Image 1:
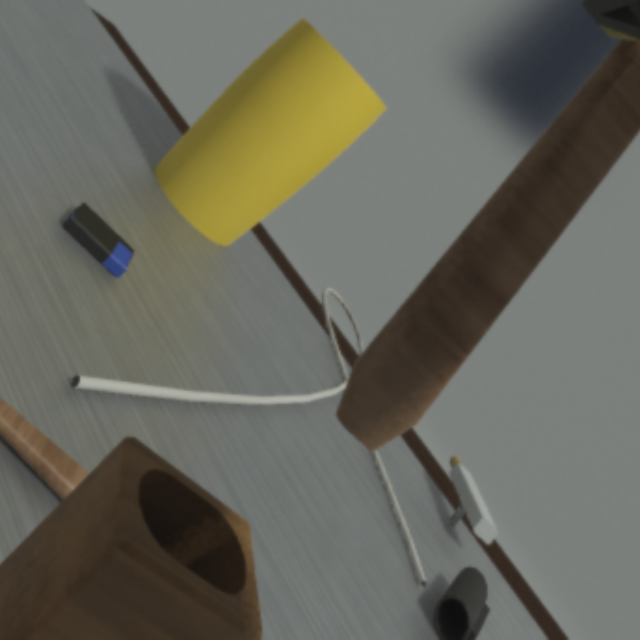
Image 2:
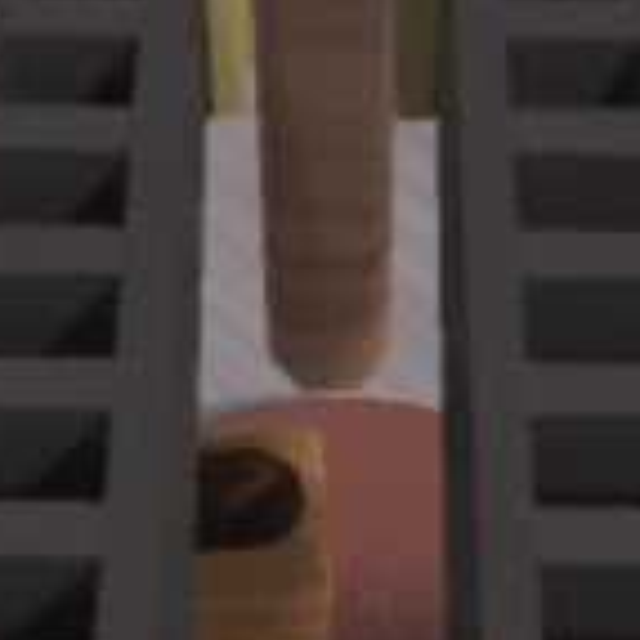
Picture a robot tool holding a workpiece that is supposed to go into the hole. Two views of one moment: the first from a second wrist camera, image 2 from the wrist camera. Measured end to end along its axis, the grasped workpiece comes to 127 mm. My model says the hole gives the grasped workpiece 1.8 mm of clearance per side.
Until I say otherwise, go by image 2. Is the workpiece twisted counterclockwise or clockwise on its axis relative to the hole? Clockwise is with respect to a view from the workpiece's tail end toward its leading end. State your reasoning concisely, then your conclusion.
Across its leading end, its midline runs from (292, 376) to (365, 376)
Matched to the hole, that would run from (292, 378) to (365, 374)
So it's rolled about 4° clockwise
Final answer: Clockwise
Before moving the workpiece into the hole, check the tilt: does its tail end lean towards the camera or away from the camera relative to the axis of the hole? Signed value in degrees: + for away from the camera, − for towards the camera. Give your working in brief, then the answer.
If it were straight, the workpiece would be seen about 26° from end-on
It's seen about 31° from end-on
Its tail end leans 31 - 26 = 5° away from the camera, so its leading end points towards the camera
Final answer: +5
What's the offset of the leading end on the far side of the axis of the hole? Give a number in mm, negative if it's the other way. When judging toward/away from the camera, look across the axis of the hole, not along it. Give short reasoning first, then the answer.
Image 2: leading end at (329, 376), hole at (220, 499)
Image 1: leading end at (354, 432), hole at (194, 529)
Let g be the gap along the axis, d the offset away from image 2's camera, and s the offset to the right in image 2
s ≈ 7.6 mm
In image 2 it looks 7.5 mm out along the axis: 0.4 g + 0.92 d - 0.05 s = 7.5
In image 1 it looks 13.2 mm out along the axis: 0.9 g + 0.36 d + 0.23 s = 13.2
Solving: g = 11.3 mm, d = 3.7 mm
Final answer: +3.7
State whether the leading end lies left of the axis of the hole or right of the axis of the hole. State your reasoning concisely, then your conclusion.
Leading end at (329, 376), hole at (220, 499)
Gap along the axis ≈ 11.2 mm
Pushed straight in, it lands at (328, 447)
Its miss has a component of 109.0 px right
Scale that way ≈ 14.26 px/mm
Offset = 109.0 / 14.26 = 7.6 mm
Final answer: Right
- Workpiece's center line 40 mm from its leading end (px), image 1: (615, 102)
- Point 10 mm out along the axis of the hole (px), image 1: (293, 421)
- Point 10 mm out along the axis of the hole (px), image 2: (216, 438)
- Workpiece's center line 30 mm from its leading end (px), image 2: (325, 108)
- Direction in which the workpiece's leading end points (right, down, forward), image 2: [0.03, 0.68, 0.74]
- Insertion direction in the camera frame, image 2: [0.02, 0.61, 0.79]
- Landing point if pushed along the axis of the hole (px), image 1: (257, 541)
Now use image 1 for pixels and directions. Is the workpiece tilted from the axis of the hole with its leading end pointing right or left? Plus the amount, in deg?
Right, 3°
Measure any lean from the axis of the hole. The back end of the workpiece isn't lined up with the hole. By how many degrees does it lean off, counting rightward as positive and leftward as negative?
-3°
